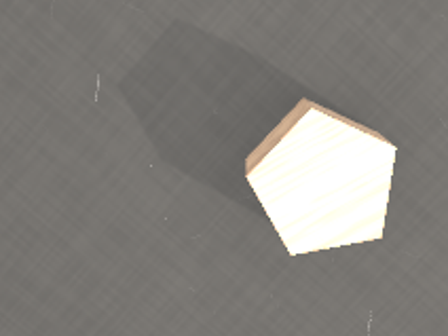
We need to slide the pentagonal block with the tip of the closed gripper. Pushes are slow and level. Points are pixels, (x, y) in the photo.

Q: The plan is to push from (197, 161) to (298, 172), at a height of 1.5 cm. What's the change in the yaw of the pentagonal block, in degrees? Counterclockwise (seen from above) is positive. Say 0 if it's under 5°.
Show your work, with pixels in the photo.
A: In the photo, it goes mostly right.
The center of mass is at (320, 176).
The push's line passes through the center of mass.
Pushing right, through the center of mass, slides it with almost no turn.
Answer: 0
